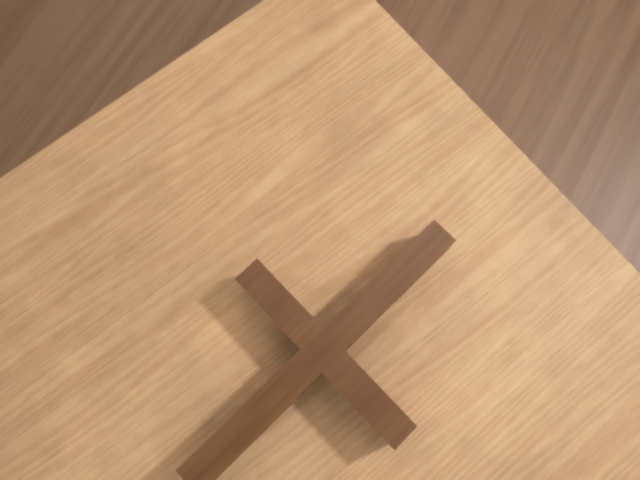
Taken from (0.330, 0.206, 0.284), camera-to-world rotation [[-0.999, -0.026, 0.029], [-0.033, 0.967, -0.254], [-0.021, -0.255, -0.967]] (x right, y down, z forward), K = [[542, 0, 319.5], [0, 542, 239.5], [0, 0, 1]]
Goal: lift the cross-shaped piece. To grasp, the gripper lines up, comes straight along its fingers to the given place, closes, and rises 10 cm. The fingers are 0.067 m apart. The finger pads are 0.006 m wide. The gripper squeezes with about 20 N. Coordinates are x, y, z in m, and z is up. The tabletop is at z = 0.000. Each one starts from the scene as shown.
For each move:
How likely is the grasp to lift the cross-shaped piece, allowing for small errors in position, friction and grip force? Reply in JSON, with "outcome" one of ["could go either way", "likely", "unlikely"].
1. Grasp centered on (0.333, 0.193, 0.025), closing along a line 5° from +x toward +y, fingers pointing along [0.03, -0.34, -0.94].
{"outcome": "unlikely"}
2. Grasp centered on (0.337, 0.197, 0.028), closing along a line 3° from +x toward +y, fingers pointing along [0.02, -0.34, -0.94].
{"outcome": "unlikely"}
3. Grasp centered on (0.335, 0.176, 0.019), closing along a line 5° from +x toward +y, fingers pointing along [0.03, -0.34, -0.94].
{"outcome": "could go either way"}
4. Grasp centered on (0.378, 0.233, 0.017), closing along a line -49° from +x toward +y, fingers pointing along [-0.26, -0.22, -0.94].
{"outcome": "likely"}
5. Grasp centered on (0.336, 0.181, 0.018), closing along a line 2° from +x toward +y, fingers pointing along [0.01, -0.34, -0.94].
{"outcome": "likely"}
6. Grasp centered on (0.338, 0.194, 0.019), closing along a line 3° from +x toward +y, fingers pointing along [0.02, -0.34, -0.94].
{"outcome": "likely"}
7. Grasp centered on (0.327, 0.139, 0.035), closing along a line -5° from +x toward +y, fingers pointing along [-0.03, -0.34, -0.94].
{"outcome": "unlikely"}
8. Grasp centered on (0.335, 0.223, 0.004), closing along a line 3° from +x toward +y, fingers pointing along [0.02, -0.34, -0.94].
{"outcome": "unlikely"}
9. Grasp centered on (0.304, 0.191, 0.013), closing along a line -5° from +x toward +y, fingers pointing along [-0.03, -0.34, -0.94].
{"outcome": "unlikely"}
